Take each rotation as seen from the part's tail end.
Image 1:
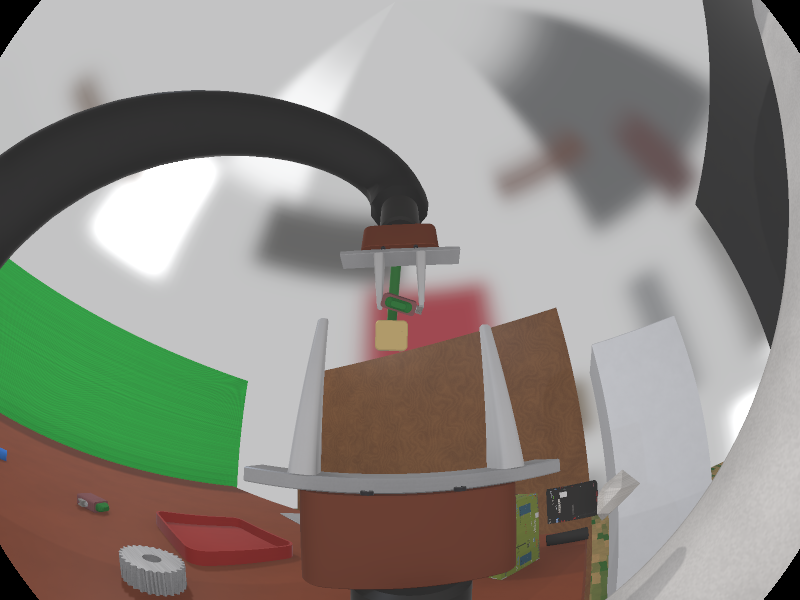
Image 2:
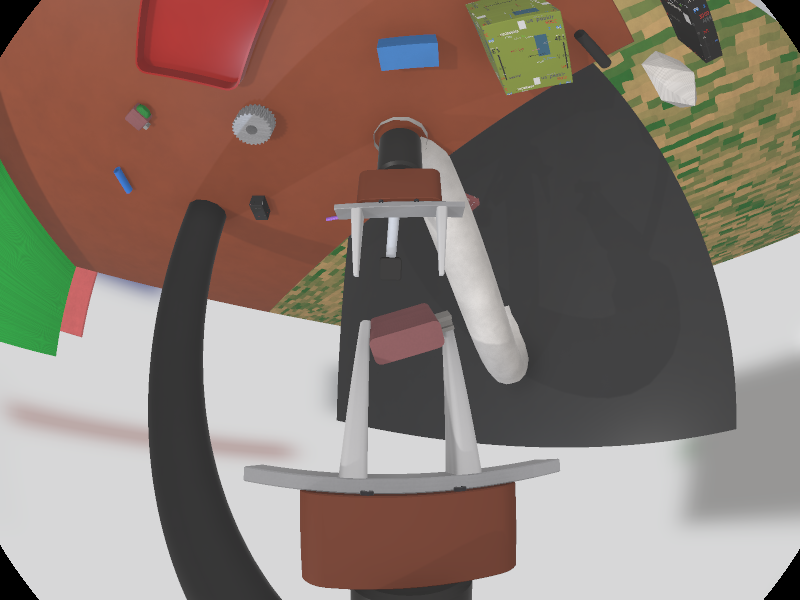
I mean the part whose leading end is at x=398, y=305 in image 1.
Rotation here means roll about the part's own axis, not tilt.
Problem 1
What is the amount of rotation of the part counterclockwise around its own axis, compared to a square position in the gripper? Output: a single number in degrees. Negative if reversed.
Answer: 20
